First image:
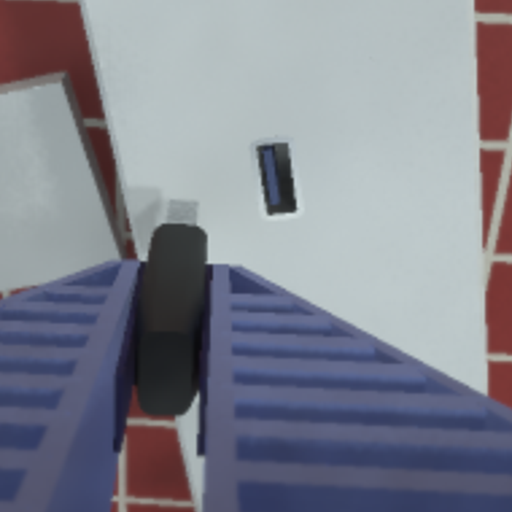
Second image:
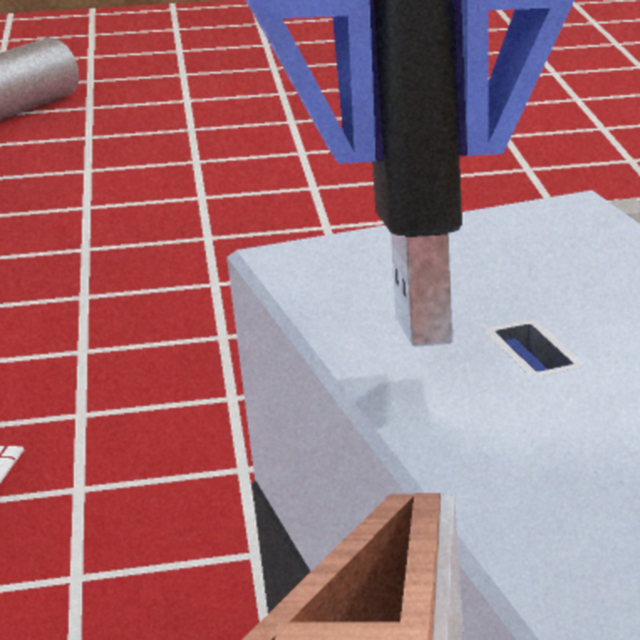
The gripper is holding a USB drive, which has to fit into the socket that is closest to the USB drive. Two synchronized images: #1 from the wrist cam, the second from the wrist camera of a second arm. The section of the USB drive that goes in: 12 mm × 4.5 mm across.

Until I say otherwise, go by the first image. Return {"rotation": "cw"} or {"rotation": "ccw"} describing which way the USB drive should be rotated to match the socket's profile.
{"rotation": "ccw"}

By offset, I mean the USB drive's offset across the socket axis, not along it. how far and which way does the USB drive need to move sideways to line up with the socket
13.9 mm right

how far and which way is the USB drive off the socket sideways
13.9 mm left

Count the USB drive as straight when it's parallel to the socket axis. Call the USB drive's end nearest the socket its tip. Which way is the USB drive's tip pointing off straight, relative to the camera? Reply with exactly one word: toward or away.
away

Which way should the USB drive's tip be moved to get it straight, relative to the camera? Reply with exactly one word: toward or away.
toward

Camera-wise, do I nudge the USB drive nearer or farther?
nearer

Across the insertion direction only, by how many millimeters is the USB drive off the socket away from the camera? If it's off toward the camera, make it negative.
+7.3 mm
